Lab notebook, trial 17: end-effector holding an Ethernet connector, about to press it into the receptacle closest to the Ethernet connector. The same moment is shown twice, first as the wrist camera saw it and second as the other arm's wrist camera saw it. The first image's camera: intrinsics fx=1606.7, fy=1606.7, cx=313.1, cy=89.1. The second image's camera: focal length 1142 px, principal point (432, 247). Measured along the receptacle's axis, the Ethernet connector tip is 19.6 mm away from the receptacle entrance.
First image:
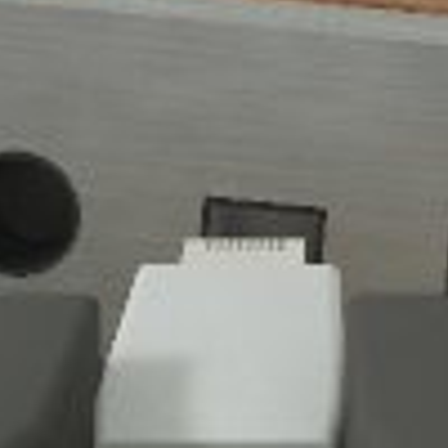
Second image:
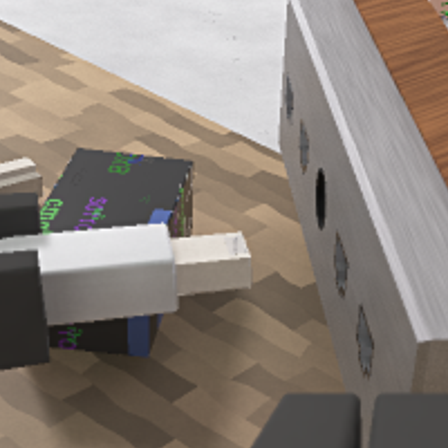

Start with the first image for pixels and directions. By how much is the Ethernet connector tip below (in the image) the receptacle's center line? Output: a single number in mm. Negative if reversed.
-2
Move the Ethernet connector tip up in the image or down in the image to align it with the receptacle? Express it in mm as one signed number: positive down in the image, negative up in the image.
2
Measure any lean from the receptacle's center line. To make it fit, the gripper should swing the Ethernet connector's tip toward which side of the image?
Right
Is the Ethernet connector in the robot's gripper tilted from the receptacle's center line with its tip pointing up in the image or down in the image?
up
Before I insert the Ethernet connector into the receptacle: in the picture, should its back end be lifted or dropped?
Lifted
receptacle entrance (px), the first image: (261, 240)
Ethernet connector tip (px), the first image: (246, 271)
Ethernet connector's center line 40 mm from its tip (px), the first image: (224, 443)
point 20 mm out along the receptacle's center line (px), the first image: (244, 287)
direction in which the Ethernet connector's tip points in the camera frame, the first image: [0.00, -0.21, 0.98]
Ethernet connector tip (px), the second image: (247, 258)
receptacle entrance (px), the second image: (340, 263)
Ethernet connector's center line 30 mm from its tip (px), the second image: (94, 274)
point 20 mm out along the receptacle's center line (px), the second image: (244, 265)
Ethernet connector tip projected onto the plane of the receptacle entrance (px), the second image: (341, 257)
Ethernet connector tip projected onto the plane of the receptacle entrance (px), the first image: (263, 226)
